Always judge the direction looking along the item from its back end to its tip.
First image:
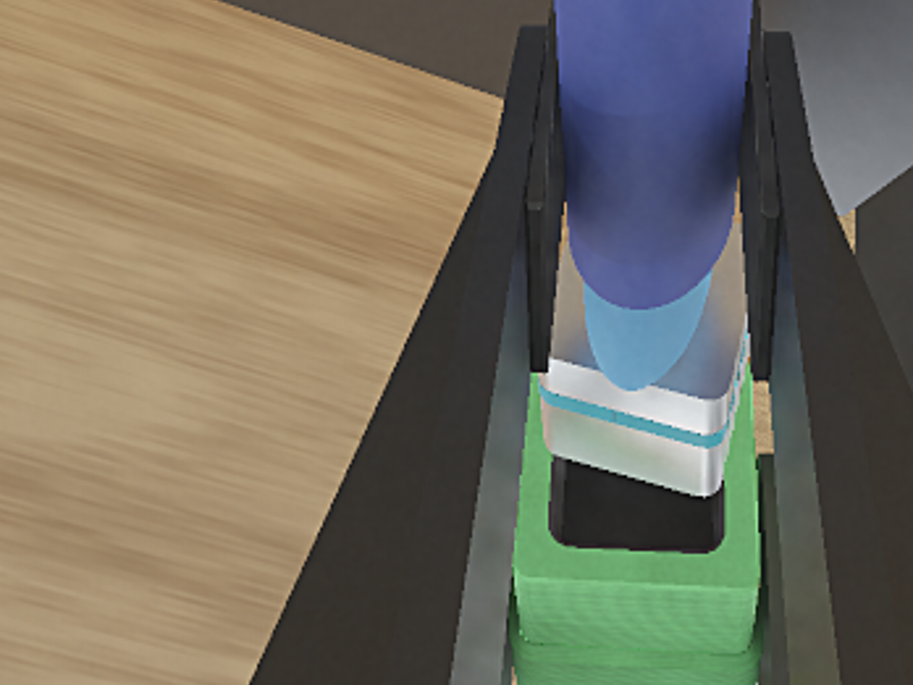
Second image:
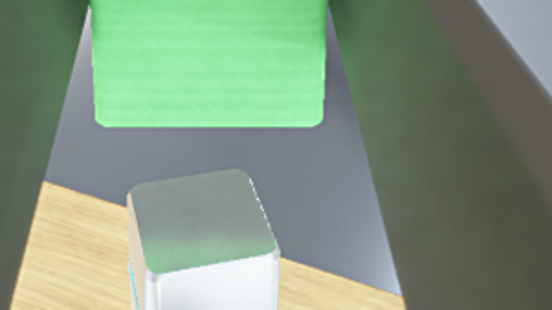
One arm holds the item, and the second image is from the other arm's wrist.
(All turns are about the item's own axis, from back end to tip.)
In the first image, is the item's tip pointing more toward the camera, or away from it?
away
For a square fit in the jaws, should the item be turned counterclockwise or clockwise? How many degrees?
13° counterclockwise
